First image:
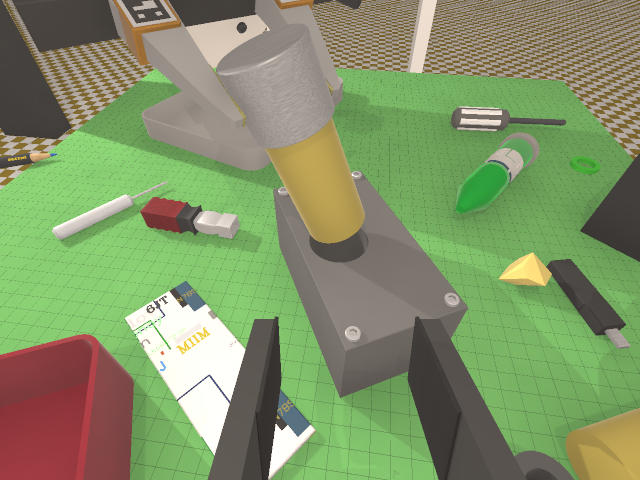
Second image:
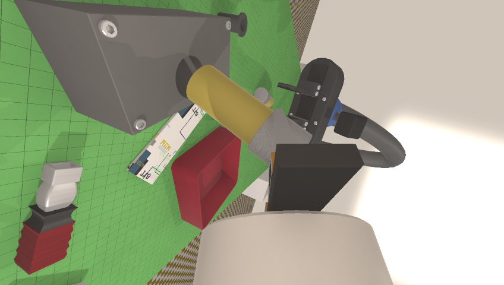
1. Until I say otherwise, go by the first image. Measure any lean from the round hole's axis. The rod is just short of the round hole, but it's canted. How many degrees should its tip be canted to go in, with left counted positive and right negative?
+19°
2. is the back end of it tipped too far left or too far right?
left
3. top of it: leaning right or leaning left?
left
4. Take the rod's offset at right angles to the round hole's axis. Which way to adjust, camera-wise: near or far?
Near.
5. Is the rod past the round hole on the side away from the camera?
Yes
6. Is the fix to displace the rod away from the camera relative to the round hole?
No
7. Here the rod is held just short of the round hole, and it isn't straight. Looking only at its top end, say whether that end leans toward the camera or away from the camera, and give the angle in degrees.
Toward the camera, 2°
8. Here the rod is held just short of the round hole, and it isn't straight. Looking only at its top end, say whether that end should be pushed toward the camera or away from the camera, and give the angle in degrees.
Away from the camera, 2°
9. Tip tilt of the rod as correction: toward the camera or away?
As correction, the tip should be tilted 2° toward the camera.
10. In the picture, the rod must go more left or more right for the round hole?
More right
